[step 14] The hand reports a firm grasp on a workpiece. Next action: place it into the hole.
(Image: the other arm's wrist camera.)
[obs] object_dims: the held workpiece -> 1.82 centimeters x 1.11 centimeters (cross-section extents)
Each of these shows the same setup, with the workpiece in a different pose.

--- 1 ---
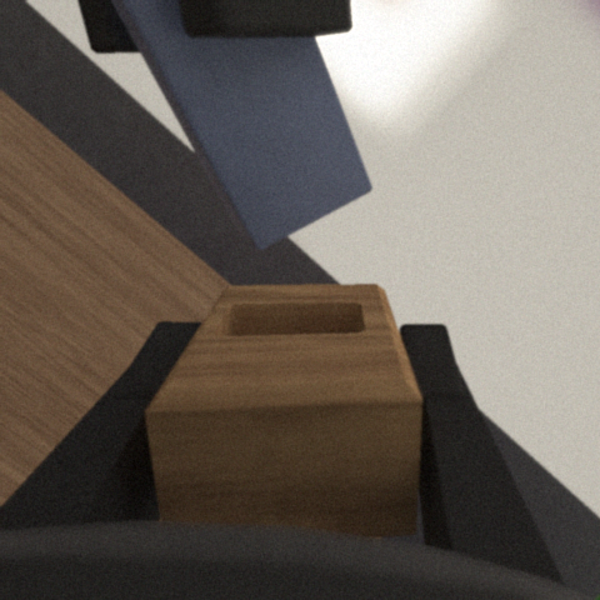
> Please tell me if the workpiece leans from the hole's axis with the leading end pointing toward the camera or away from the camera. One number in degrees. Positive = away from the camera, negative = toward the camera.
10
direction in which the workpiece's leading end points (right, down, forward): [0.32, 0.80, 0.51]

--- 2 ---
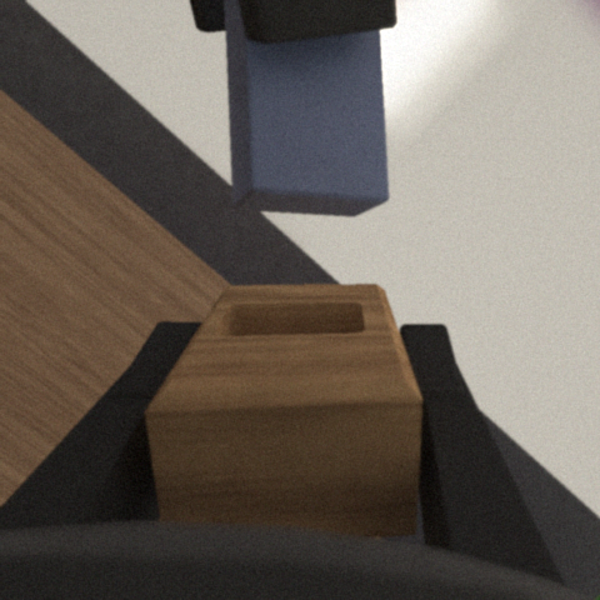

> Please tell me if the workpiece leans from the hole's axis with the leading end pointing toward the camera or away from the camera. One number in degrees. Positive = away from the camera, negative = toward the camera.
-21
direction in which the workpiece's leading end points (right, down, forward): [0.05, 1.00, -0.04]

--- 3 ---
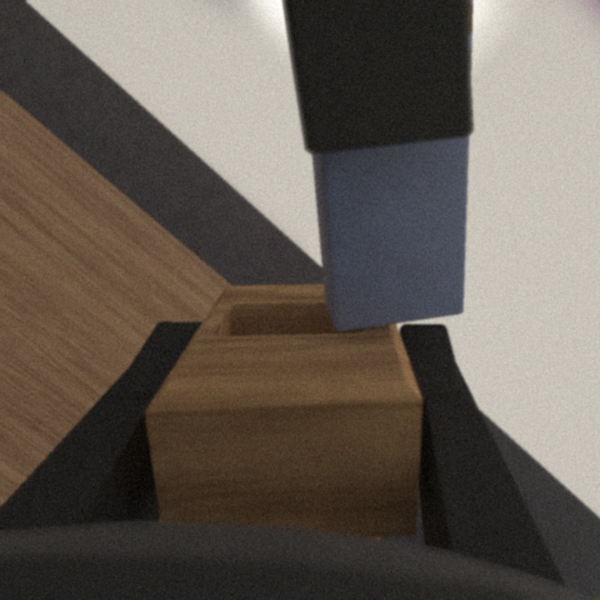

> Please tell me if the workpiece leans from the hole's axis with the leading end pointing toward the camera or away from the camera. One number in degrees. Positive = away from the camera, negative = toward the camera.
6

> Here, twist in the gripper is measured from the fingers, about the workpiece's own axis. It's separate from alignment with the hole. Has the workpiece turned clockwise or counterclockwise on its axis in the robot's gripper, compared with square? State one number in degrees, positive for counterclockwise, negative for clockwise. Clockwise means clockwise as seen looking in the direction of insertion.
8
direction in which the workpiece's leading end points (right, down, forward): [0.02, 0.91, 0.42]
